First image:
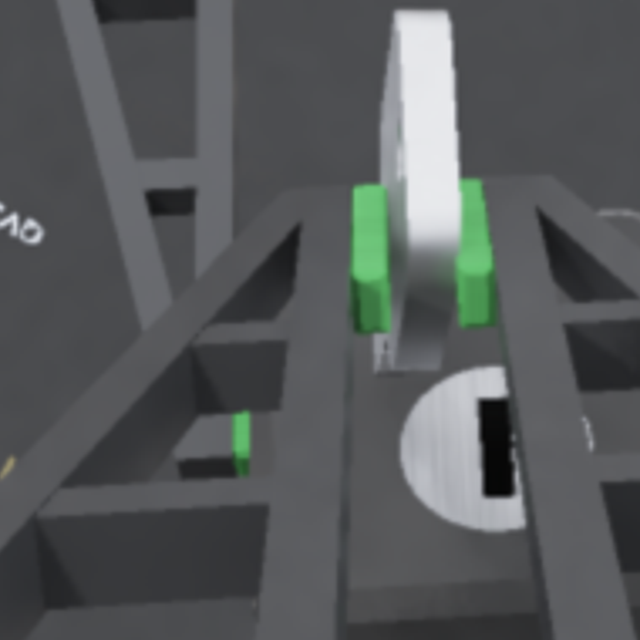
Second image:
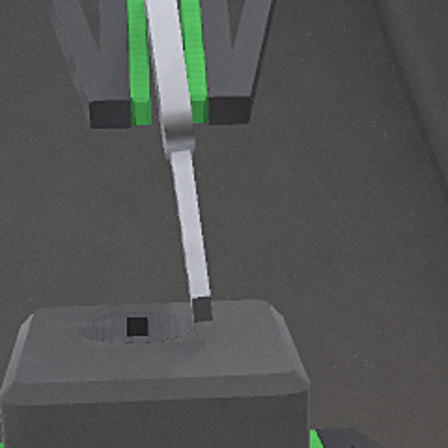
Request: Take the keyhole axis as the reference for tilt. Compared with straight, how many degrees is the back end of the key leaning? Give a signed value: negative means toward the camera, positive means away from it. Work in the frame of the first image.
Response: -12°
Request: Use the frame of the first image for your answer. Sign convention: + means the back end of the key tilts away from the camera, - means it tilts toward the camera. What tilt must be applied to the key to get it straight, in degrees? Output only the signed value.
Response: +12
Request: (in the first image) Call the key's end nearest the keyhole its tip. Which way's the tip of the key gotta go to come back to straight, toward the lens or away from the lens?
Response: Toward
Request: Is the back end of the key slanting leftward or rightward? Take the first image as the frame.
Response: It slants rightward.
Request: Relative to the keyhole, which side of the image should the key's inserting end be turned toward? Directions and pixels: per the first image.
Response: Right
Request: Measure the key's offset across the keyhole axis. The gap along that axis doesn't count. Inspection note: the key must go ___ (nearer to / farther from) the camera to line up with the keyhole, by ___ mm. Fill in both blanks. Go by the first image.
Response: Nearer to, 6.9 mm
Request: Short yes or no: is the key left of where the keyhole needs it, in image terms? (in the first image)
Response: Yes
